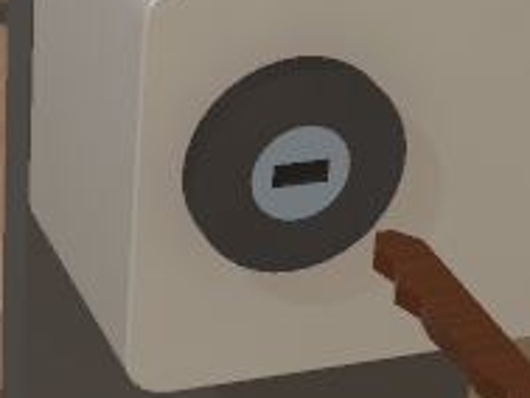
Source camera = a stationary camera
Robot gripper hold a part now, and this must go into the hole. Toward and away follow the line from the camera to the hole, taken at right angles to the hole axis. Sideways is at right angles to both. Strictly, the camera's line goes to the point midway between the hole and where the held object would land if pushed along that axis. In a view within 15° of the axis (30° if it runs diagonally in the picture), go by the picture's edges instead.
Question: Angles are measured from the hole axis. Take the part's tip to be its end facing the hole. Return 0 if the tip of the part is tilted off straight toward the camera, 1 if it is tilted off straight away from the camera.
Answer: 0

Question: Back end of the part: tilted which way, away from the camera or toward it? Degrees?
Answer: Away from the camera, 3°
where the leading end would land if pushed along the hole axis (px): (304, 148)

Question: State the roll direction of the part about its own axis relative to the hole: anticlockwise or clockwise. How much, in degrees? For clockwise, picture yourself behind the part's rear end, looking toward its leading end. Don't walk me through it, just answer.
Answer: 0 degrees
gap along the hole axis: 22 mm
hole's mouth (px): (300, 173)

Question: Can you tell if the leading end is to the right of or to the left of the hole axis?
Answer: right

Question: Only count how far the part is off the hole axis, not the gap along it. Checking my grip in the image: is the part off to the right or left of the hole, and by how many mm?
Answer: Right, 2 mm
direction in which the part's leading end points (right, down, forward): [-0.33, -0.53, 0.78]
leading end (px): (382, 240)

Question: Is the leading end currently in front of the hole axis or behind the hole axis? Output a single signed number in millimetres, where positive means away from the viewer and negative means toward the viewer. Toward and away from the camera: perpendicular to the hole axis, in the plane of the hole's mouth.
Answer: -2
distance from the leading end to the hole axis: 3 mm
